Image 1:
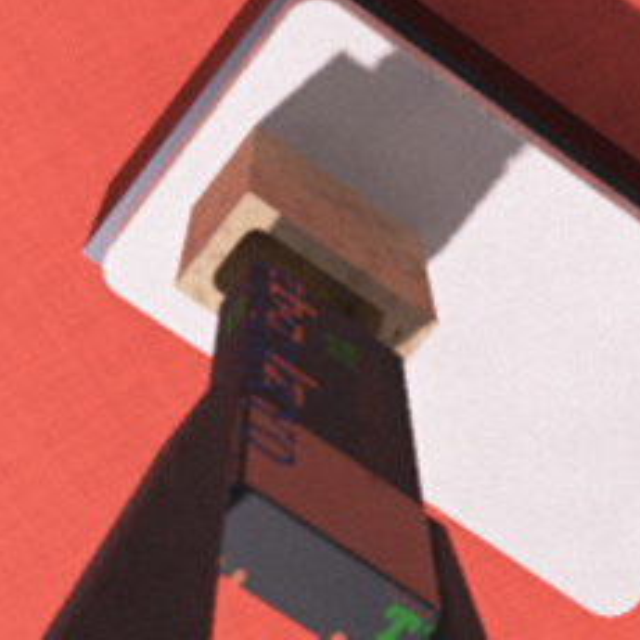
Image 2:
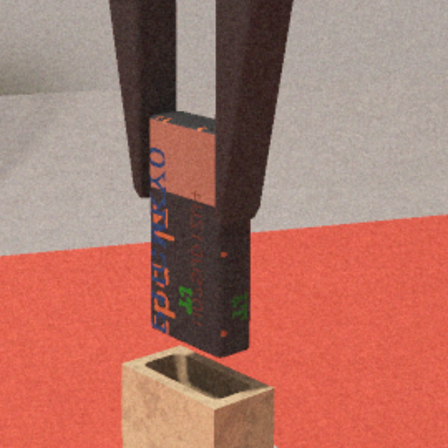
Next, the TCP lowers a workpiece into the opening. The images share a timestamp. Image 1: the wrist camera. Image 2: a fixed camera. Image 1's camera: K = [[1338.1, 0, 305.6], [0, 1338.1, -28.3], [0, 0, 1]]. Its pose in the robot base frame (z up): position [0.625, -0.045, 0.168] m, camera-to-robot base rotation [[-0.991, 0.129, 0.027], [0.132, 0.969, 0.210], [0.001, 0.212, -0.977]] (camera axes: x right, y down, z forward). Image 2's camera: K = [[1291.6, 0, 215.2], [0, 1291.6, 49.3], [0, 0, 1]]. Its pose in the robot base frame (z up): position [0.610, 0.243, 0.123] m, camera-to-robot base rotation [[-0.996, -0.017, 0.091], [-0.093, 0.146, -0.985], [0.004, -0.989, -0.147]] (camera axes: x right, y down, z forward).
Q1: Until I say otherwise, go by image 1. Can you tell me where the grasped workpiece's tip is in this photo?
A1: (311, 334)
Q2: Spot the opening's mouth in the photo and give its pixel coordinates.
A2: (306, 305)
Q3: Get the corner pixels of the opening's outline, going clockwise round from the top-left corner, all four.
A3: (252, 221), (407, 328), (359, 387), (204, 283)
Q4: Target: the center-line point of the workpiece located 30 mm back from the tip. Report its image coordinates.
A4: (313, 506)
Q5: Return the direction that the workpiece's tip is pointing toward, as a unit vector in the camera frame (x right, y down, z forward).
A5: [0.00, -0.22, 0.98]
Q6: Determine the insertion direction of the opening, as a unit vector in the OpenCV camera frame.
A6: [0.00, -0.21, 0.98]
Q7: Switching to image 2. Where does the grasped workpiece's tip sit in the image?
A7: (199, 338)
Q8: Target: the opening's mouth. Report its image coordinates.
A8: (196, 375)
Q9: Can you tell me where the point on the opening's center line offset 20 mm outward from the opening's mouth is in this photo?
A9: (196, 268)
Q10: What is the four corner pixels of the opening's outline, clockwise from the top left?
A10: (140, 364), (178, 352), (254, 387), (215, 400)
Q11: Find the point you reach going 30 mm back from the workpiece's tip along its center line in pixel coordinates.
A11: (199, 175)
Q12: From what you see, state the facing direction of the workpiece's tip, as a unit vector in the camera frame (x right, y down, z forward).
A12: [0.00, 0.99, 0.15]
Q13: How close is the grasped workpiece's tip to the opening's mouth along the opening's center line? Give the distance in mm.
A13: 7.0 mm
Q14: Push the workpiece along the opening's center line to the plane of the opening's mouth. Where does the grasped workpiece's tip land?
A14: (199, 375)
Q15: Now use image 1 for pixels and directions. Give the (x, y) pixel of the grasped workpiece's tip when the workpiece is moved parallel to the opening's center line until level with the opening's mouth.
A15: (311, 303)
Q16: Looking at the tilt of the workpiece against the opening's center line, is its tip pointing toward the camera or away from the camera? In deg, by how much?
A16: 0°
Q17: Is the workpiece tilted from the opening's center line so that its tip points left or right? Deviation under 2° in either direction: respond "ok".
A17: ok
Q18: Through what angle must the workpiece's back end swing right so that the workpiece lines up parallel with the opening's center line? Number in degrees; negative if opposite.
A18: 0
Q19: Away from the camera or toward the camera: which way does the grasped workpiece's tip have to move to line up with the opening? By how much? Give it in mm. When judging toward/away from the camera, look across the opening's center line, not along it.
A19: Away, 0.2 mm
